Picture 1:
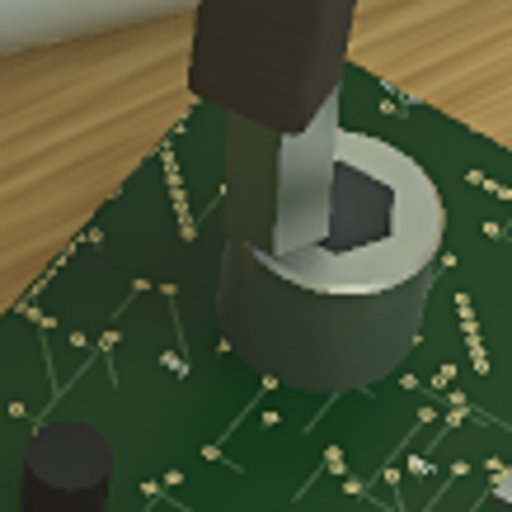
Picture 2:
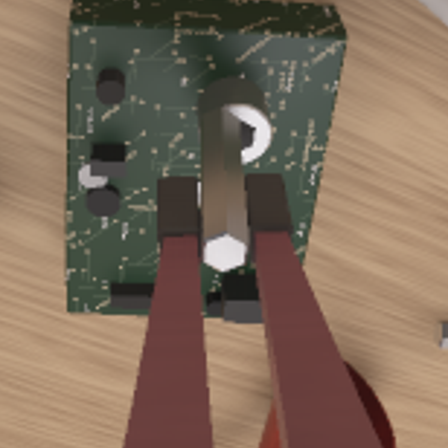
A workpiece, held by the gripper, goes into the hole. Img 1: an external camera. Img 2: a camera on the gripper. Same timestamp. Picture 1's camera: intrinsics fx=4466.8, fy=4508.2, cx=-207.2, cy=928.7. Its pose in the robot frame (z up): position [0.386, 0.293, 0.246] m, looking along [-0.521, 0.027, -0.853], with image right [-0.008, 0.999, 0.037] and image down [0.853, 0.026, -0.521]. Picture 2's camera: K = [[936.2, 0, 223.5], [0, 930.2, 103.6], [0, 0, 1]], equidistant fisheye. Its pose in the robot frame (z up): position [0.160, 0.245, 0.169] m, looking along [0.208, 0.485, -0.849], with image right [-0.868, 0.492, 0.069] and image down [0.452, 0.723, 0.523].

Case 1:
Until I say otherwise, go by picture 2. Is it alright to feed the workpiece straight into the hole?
No. Tilt the workpiece's back end 2° right and 5° away from the camera, pivoting on its tip. Shift the workpiece 2.7 mm right and 3.4 mm away from the camera. Then push it straight in.

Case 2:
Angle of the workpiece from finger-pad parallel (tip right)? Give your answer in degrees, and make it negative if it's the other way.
3

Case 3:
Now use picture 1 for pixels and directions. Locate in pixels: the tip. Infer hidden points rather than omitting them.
(276, 215)

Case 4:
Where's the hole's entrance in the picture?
(339, 207)

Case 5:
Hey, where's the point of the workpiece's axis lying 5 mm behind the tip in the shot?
(279, 162)

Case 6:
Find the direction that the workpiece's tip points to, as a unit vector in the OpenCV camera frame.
[0.05, 0.52, 0.85]

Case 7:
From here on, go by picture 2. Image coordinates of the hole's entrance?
(235, 136)

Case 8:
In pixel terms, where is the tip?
(219, 124)

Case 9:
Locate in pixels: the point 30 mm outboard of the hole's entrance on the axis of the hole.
(250, 240)

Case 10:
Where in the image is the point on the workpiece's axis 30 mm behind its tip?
(223, 216)

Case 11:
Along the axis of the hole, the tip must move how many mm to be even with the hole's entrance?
0.4 mm

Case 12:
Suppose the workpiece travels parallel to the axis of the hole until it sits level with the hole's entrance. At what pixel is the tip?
(219, 122)

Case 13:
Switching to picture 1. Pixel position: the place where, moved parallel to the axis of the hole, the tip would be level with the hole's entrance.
(275, 219)
